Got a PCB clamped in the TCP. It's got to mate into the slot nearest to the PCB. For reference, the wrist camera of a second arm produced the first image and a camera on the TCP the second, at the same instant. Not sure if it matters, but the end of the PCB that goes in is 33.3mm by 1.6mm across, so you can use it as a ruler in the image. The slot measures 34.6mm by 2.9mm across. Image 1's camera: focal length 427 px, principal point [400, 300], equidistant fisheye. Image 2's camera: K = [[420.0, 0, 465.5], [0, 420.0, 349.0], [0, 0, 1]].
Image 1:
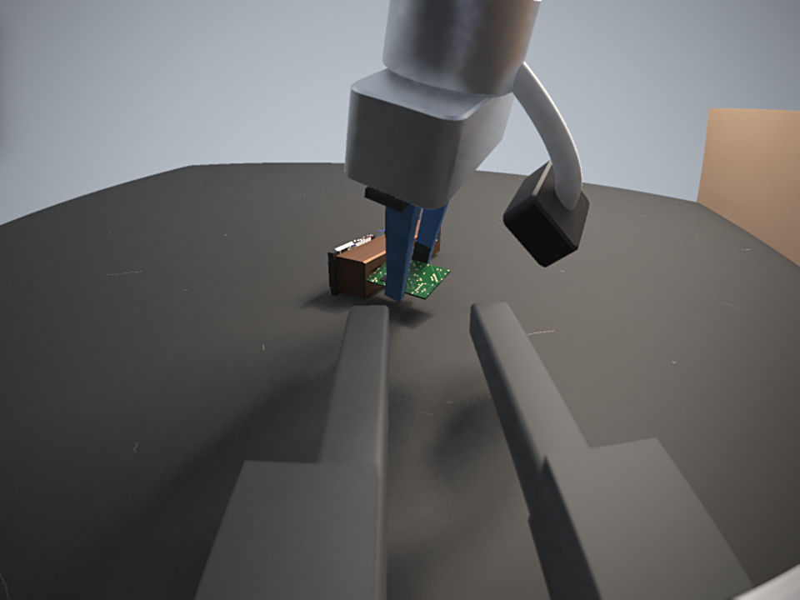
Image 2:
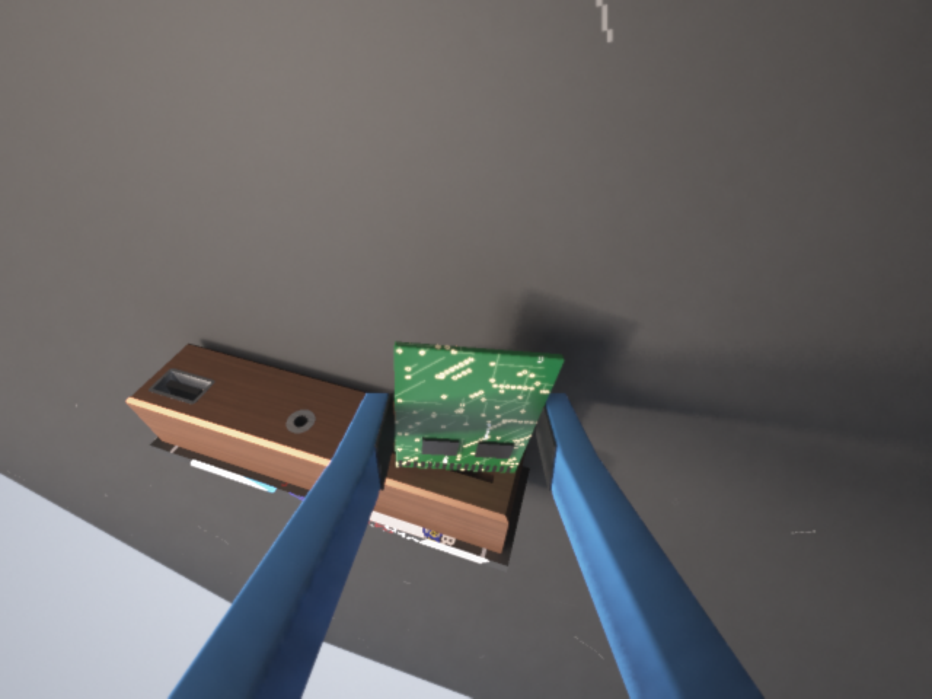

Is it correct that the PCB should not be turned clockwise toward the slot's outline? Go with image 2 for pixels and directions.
No

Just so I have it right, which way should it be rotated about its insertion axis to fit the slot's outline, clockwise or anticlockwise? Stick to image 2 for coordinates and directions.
Clockwise

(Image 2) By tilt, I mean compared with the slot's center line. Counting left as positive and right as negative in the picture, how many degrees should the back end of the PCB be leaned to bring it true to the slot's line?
5°

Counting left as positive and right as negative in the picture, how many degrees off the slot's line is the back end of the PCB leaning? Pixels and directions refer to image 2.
-5°

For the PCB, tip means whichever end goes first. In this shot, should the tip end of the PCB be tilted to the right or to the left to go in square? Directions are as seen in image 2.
It should be tilted to the right.

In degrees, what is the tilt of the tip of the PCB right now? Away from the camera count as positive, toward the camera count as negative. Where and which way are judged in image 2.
+2°

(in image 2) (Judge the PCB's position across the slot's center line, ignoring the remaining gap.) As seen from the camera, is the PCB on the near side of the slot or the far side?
near

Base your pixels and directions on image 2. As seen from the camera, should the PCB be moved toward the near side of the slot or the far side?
far

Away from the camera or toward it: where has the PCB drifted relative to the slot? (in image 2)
Toward it

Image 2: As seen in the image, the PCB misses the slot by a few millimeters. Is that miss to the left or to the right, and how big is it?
To the right, 5.6 mm
